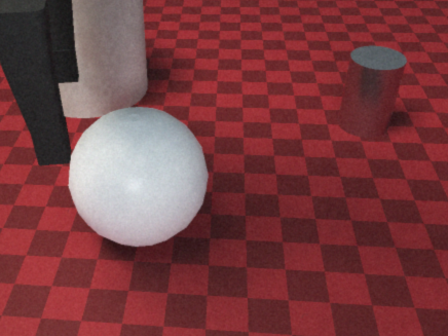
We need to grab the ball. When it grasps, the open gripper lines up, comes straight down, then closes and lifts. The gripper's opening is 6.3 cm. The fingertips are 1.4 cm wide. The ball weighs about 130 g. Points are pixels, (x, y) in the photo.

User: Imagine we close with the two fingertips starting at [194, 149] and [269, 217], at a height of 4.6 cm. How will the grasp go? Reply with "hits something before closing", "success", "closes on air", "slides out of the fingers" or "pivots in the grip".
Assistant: hits something before closing
